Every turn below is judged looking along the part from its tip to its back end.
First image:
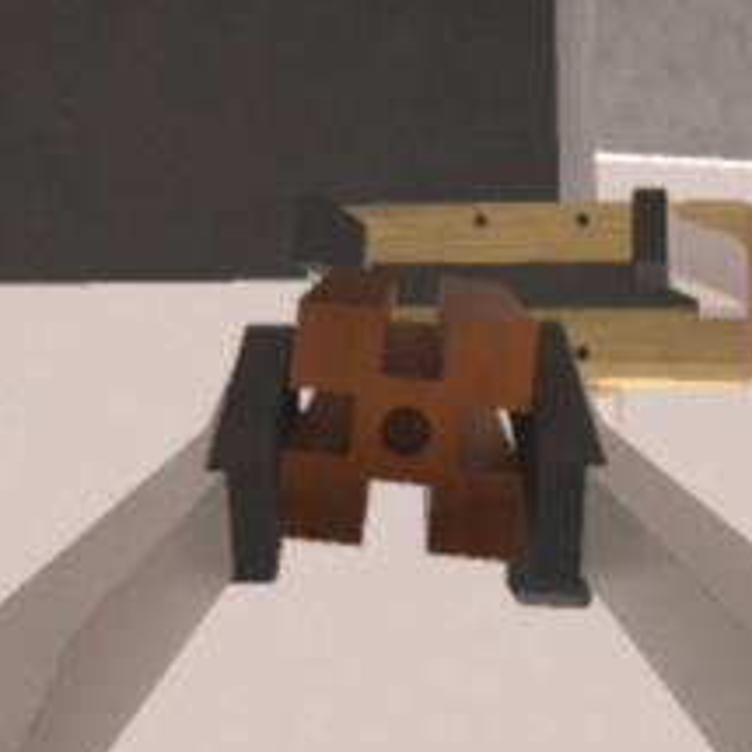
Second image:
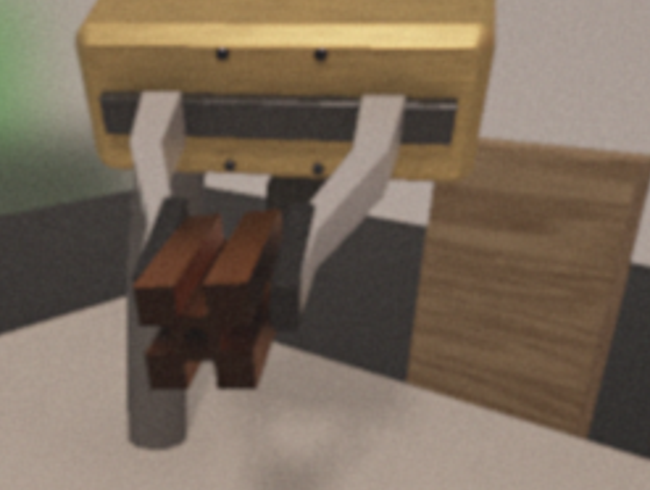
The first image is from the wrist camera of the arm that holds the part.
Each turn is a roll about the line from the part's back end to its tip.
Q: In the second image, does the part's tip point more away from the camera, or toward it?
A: toward
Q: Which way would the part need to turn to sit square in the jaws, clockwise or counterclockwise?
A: clockwise
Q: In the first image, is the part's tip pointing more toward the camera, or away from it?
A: away
